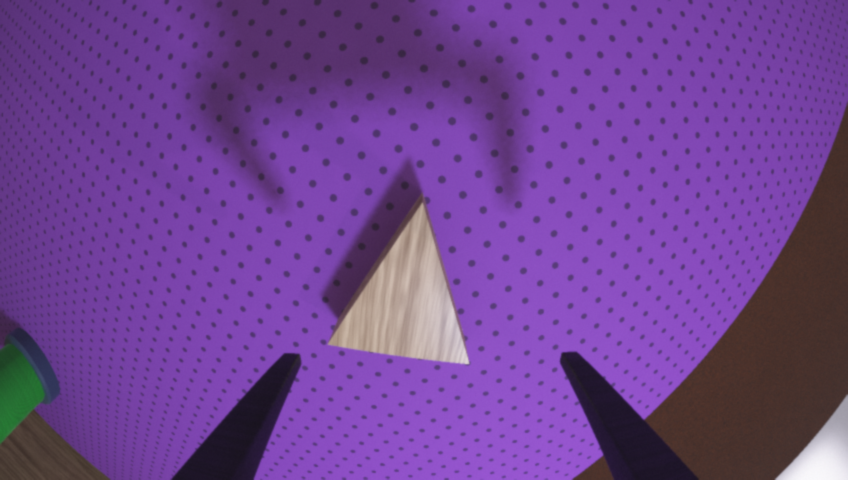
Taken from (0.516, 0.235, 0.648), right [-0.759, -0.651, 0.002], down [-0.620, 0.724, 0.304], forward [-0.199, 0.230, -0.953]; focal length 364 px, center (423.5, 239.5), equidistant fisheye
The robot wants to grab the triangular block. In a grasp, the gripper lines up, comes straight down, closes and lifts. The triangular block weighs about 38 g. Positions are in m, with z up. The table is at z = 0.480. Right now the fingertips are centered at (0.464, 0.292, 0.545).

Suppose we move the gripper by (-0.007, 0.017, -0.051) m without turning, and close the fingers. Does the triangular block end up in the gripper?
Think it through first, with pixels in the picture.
Open fingertips: (325, 327) and (512, 327)
Their height above the table: 0.015 m
Way in: clear.
The fingers overlap it by 0.010 m from their tips.
Width at the pads: 0.062 m
Once gripped, the pads press on it about 25° from head-on.
Weight: about 38 g
Center of mass: (406, 299), 0.016 m horizontally from the middle of where it's gripped
The pads can hold that.
Answer: Yes.

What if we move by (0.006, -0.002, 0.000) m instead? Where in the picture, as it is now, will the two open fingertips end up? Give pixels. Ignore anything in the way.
(291, 345) and (556, 345)

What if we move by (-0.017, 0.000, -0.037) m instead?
(354, 332) and (556, 328)
